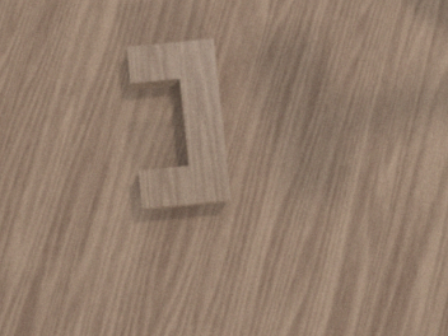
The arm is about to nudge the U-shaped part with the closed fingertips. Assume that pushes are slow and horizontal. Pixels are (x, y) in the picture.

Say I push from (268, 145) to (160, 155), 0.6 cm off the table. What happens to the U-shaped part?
It slides, and turns clockwise by about 35° (seen from above).
